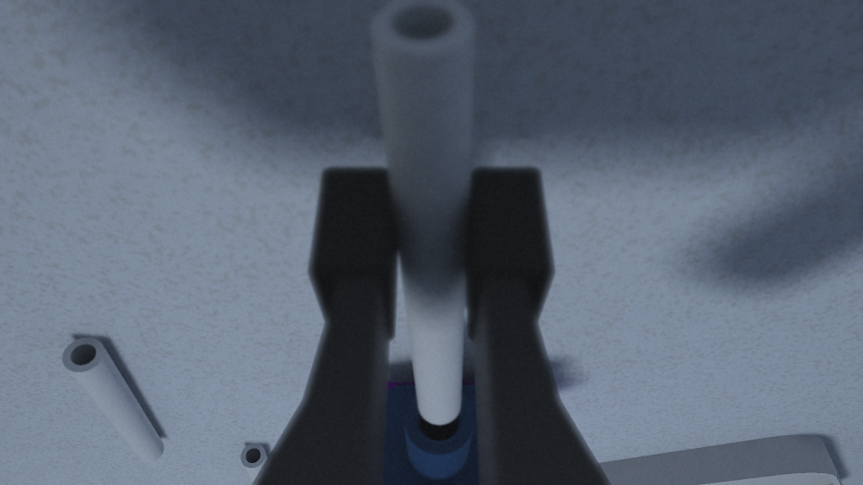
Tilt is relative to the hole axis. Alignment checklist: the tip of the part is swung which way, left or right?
right

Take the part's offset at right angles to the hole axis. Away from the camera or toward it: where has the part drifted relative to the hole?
Away from it

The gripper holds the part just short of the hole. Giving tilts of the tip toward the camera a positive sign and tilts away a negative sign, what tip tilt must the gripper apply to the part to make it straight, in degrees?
-2°
